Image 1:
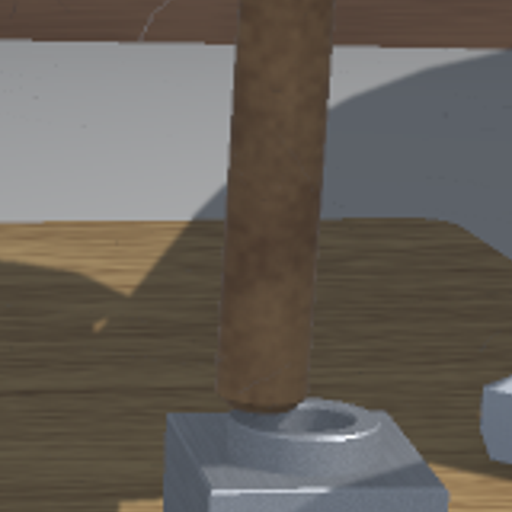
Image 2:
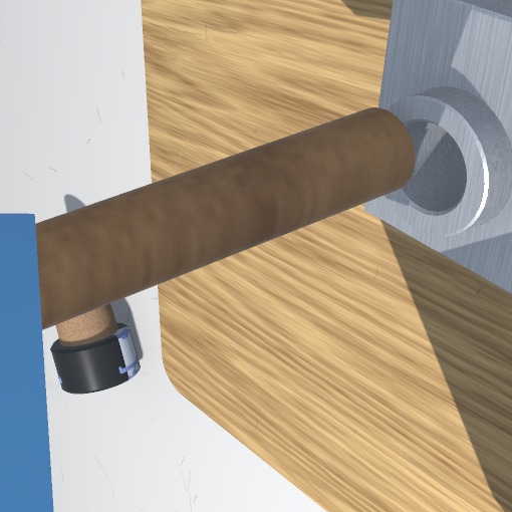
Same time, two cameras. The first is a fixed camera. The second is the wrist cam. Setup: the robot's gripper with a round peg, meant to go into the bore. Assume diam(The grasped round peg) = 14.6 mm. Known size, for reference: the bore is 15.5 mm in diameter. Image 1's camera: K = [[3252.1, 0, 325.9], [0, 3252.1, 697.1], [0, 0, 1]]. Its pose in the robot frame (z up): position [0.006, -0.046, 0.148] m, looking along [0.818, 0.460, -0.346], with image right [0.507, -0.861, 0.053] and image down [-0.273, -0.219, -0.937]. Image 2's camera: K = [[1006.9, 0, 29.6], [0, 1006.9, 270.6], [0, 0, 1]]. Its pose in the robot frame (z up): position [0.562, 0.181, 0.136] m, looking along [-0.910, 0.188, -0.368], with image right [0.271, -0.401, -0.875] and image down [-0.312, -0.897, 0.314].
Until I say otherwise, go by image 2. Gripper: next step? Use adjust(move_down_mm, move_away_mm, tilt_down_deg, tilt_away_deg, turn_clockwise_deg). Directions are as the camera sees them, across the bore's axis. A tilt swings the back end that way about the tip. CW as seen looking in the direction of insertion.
adjust(5.4, -4.5, 0, 1, 0)
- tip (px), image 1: (260, 405)
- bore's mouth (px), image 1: (304, 417)
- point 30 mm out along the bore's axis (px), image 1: (314, 228)
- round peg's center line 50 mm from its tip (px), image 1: (281, 85)
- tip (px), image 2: (389, 146)
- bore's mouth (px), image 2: (425, 167)
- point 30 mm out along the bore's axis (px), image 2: (283, 221)
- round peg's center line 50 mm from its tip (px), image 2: (146, 236)
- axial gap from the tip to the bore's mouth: 1.5 mm
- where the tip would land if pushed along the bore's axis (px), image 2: (395, 144)
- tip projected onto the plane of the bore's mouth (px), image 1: (259, 414)
